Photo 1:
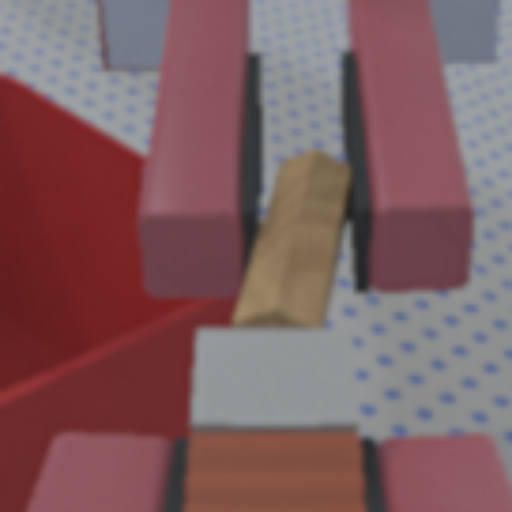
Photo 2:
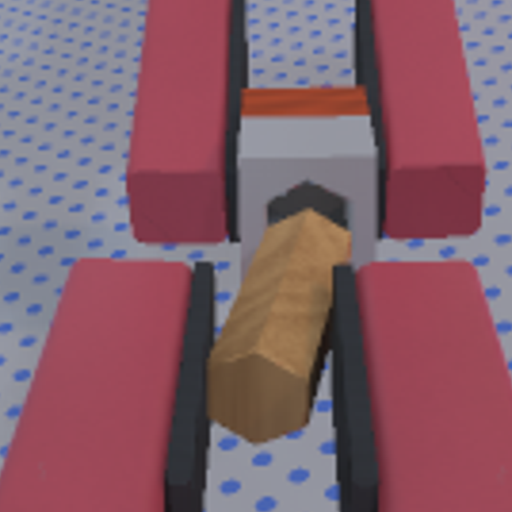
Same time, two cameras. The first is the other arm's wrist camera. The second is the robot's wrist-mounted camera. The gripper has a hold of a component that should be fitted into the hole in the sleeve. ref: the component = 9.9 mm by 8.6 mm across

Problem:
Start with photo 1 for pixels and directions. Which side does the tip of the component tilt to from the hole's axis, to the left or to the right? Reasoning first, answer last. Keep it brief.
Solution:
Tip at (275, 344)
20 mm back along its center line: (305, 225)
If it were straight, that would be at (275, 224)
The difference has a component of 29.7 px to the right
At about 8.79 px/mm, that's 29.7 / 8.79 = 3.4 mm
Its rear end leans asin(3.4 / 20) = 10° that way, so its tip points to the left
Answer: left
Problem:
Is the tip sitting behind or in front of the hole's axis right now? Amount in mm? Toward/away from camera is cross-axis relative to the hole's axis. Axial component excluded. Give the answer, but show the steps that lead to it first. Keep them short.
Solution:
Photo 1: tip at (275, 344), hole at (274, 387)
Photo 2: tip at (308, 251), hole at (308, 226)
Let g be the gap along the axis, d the offset away from photo 1's camera, and s the offset to the right in photo 1
s ≈ 0.1 mm
In photo 1 it looks 4.5 mm out along the axis: 0.72 g - 0.7 d = 4.5
In photo 2 it looks 2.6 mm out along the axis: 0.42 g + 0.91 d - 0.03 s = 2.6
Solving: g = 6.2 mm, d = 0.0 mm
Answer: 0.0 mm
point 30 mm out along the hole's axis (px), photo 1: (274, 204)
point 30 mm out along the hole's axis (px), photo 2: (315, 369)
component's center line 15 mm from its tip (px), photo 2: (284, 320)
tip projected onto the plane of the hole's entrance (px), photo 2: (307, 226)
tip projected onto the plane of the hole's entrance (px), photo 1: (275, 387)
